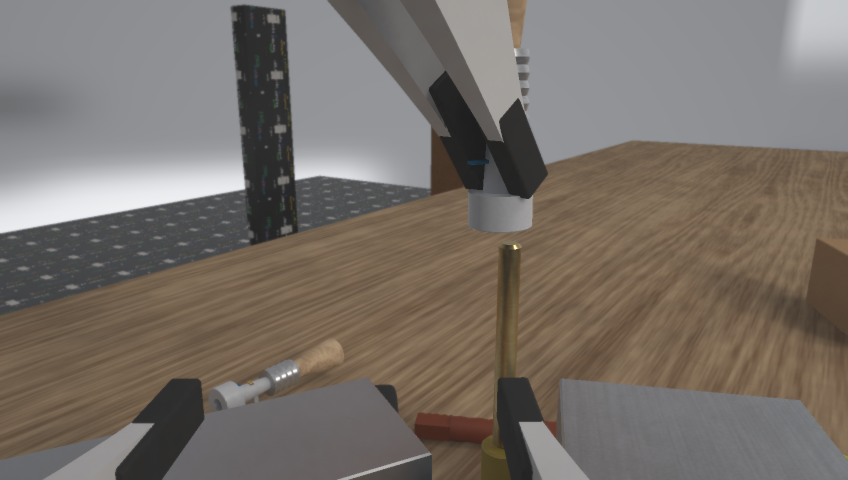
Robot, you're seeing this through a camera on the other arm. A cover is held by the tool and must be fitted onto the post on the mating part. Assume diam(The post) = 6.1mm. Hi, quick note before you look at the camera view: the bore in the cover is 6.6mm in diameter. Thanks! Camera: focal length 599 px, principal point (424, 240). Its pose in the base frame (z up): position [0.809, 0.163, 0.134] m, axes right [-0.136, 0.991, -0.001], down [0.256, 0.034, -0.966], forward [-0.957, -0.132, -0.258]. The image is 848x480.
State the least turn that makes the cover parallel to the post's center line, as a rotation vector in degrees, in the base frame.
[-1, 0, 0]
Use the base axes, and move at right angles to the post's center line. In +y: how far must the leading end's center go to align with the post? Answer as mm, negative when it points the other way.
+2.9
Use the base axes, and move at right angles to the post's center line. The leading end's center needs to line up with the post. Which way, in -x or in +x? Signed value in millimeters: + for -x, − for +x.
+3.0
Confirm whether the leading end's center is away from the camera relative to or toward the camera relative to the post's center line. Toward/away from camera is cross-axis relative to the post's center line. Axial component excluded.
Toward
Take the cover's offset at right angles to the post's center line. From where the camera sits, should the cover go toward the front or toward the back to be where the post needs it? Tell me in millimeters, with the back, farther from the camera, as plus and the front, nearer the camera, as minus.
+3.0 mm
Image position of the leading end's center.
(499, 225)
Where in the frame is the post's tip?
(510, 242)
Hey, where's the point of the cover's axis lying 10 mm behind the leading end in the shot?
(500, 187)
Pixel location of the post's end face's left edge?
(502, 242)
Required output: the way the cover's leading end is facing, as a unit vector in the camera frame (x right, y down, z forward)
[0.02, 0.97, 0.25]
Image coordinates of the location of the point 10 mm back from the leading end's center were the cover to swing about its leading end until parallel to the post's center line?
(500, 187)
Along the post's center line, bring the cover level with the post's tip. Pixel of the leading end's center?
(499, 245)
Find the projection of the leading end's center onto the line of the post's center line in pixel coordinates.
(510, 223)
